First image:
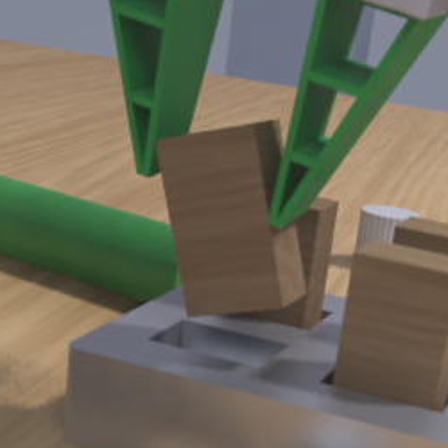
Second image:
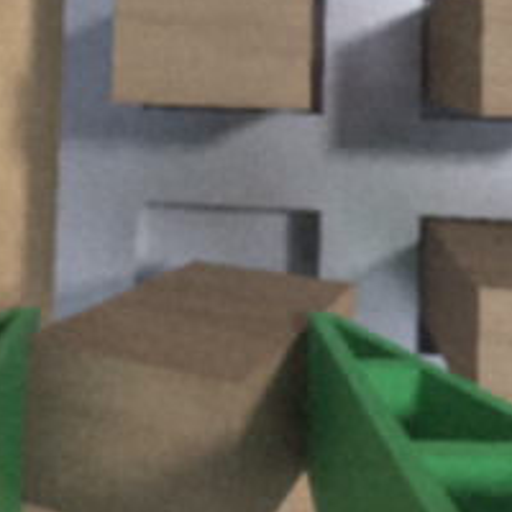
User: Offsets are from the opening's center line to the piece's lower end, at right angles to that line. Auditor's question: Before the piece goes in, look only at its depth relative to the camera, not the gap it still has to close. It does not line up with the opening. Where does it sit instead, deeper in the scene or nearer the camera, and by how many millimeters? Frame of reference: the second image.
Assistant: Deeper in the scene, 2.5 mm
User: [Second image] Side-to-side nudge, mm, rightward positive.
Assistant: -7.6 mm
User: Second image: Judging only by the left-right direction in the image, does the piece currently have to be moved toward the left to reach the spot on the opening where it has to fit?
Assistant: Yes
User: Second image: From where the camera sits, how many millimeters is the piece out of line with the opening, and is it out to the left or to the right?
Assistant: 7.6 mm, to the right
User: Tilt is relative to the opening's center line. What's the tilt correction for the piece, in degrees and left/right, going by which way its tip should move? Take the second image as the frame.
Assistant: 18.0° left
